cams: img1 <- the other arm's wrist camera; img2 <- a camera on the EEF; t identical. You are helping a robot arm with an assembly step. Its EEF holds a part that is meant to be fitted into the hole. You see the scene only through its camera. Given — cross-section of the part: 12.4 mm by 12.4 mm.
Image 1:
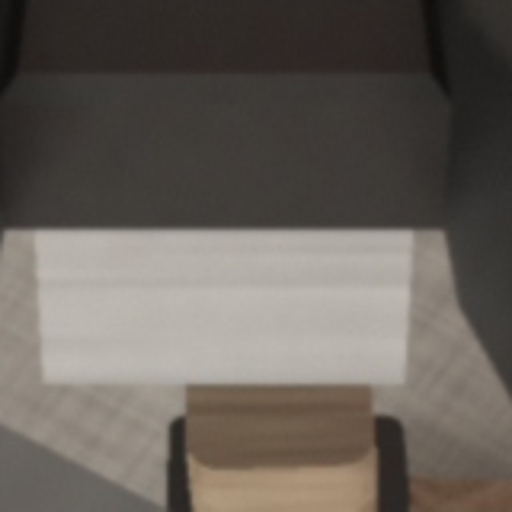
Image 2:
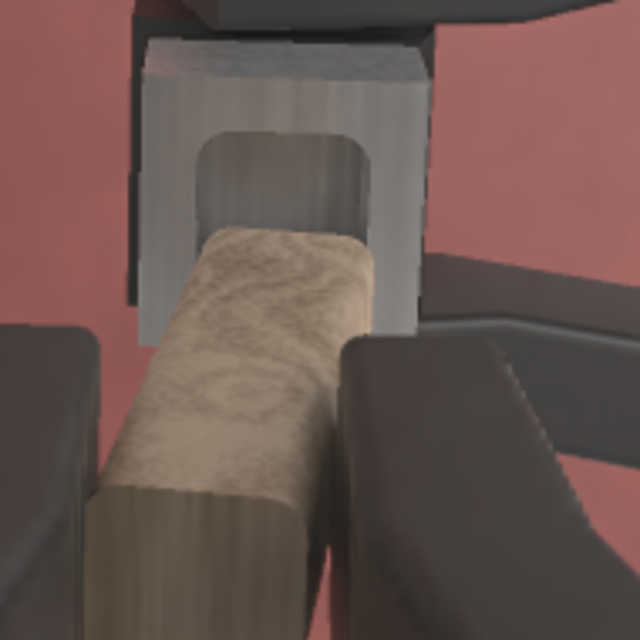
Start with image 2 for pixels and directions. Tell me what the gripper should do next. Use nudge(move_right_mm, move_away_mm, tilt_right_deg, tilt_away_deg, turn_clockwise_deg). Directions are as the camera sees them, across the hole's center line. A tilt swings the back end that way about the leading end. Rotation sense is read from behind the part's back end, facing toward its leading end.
nudge(0.0, -3.7, 8, -2, 0)
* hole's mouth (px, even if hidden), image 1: x=224, y=252
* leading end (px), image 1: x=278, y=384
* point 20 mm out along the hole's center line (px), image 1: x=224, y=468
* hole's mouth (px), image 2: x=281, y=216
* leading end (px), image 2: x=286, y=312
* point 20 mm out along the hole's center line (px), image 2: x=285, y=302
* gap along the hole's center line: 11.6 mm
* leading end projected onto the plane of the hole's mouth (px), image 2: x=283, y=262
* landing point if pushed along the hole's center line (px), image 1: x=280, y=255
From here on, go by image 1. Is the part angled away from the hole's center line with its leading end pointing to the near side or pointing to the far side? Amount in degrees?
8.1 deg to the near side
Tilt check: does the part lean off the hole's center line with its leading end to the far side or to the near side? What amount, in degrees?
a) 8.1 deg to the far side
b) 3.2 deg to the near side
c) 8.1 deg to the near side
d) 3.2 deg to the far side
c
